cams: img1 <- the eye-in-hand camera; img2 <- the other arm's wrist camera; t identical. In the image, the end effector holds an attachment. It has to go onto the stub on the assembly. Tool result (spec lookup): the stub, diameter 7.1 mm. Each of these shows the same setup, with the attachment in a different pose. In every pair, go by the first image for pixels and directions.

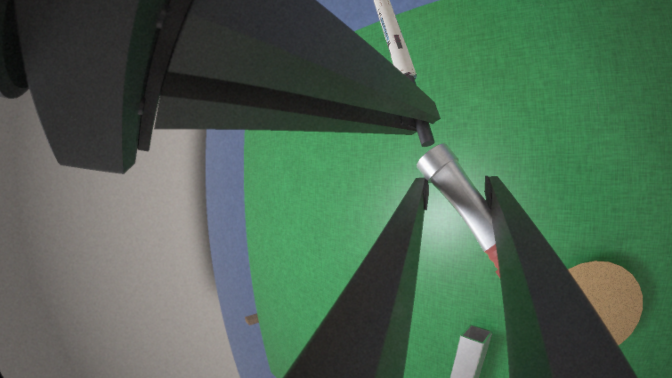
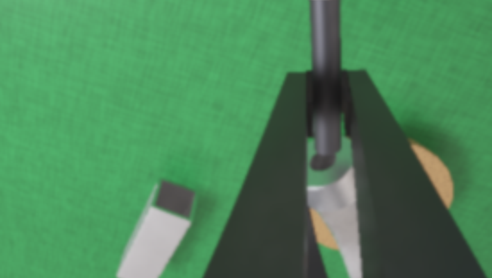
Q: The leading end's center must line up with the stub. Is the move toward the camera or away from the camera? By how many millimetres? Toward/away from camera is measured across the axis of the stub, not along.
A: Toward, 3 mm
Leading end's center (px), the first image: [431, 155]
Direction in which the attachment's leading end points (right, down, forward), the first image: [-0.56, -0.75, 0.35]

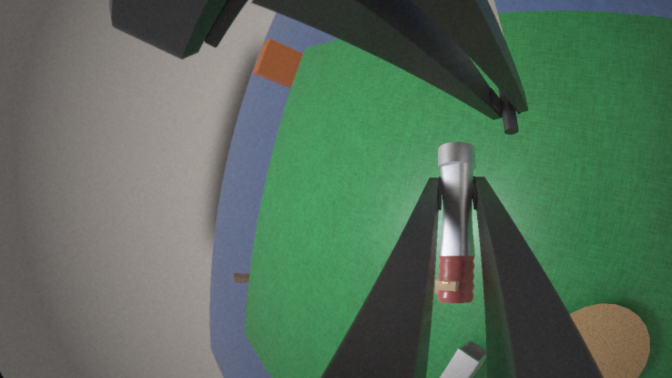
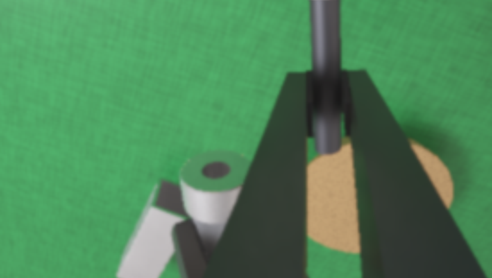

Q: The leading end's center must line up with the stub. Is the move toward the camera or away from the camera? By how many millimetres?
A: Toward, 7 mm

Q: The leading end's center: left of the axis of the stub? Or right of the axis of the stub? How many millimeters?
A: Left, 28 mm
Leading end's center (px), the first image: [456, 149]
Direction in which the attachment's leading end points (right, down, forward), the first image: [0.04, -0.94, 0.34]

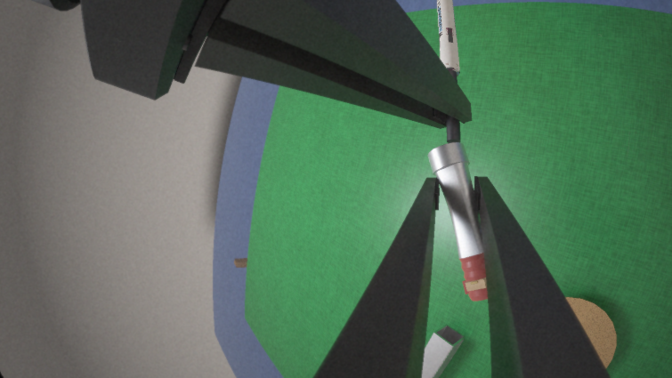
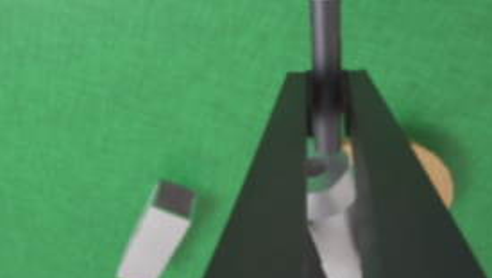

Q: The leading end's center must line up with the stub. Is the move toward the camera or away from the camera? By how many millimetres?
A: 0 mm

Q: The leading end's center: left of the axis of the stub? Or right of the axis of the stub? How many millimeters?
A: Left, 4 mm
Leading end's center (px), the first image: [445, 150]
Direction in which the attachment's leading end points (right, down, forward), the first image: [-0.24, -0.92, 0.31]
